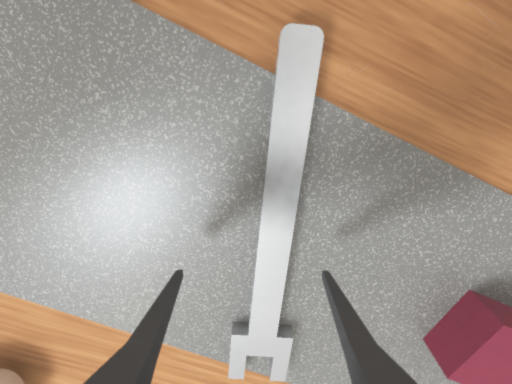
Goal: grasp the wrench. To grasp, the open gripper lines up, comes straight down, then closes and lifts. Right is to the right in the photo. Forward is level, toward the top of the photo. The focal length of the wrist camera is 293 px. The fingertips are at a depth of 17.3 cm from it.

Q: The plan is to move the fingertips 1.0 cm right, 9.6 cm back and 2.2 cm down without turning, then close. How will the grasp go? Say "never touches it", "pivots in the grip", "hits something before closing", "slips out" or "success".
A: pivots in the grip

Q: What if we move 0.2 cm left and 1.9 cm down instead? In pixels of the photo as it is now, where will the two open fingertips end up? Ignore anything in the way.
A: (186, 253) and (312, 254)

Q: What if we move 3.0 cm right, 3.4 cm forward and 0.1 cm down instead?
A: (232, 220) and (381, 221)

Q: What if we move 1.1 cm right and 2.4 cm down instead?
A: (207, 249) and (330, 250)
